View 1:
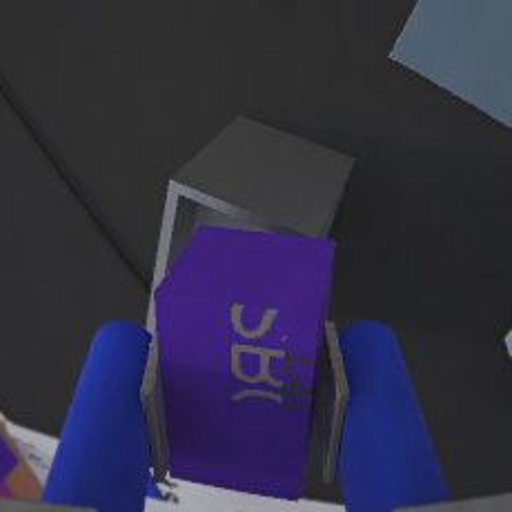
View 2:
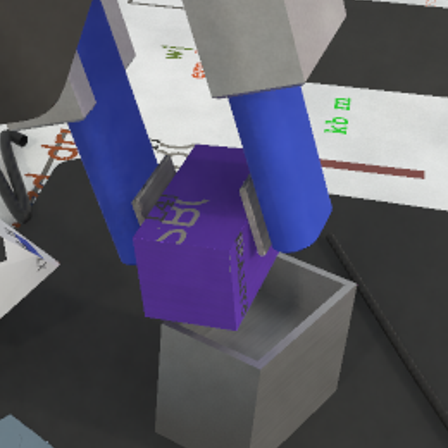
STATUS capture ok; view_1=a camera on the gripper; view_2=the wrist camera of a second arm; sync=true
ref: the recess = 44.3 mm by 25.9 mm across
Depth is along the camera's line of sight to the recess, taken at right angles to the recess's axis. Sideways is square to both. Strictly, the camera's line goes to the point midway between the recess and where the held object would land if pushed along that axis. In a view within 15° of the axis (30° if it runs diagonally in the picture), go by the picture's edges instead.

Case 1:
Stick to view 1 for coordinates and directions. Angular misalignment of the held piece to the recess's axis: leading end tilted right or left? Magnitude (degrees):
Left, 5°
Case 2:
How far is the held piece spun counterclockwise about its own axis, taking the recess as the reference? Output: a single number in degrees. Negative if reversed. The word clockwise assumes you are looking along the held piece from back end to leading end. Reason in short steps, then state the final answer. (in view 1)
Across its leading end, its midline runs from [202, 320] to [325, 337]
Matched to the recess, that would run from [203, 308] to [322, 349]
So it's rolled about 14° counterclockwise
Answer: +14
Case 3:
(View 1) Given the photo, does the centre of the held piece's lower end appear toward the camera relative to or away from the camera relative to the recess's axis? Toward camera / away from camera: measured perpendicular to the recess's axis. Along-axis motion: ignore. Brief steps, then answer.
View 1: leading end at [262, 329], recess at [217, 299]
View 2: leading end at [219, 273], recess at [261, 303]
Let g be the gap along the axis, d the offset away from view 1's camera, and s the offset to the right in view 1
s ≈ 11.3 mm
In view 1 it looks -0.1 mm out along the axis: 0.7 g + 0.71 d - 0.05 s = -0.1
In view 2 it looks -12.2 mm across the axis (right is positive): 0.62 d - 0.78 s = -12.2
Solving: g = 6.2 mm, d = -5.5 mm
Answer: Toward
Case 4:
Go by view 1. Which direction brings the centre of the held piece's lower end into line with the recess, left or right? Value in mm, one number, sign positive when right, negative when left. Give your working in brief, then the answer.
Leading end at [262, 329], recess at [217, 299]
Gap along the axis ≈ 6.0 mm
Pushed straight in, it lands at [272, 311]
Its miss has a component of 53.4 px right
Scale that way ≈ 4.71 px/mm
Offset = 53.4 / 4.71 = 11.3 mm
Answer: -11.3
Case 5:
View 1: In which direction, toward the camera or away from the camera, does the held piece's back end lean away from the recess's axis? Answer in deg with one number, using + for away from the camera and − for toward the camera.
-9
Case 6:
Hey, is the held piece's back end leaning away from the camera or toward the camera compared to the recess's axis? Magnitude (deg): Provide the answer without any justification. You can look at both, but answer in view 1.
Toward, 9°
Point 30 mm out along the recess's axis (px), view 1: [151, 395]
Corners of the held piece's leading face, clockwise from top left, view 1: [200, 224], [335, 240], [316, 416], [204, 398]
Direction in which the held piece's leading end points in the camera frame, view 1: [0.23, -0.34, 0.91]
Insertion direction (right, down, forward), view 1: [0.36, -0.42, 0.83]
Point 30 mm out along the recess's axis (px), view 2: [274, 204]
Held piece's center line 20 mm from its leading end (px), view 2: [213, 209]
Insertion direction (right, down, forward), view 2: [-0.02, 0.72, 0.69]
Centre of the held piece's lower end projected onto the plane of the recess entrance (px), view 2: [217, 292]
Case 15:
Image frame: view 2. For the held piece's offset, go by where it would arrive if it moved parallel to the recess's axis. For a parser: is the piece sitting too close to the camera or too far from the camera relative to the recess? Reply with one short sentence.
It is too far from the camera.
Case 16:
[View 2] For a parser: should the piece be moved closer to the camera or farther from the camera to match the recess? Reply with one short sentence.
It should be moved closer to the camera.
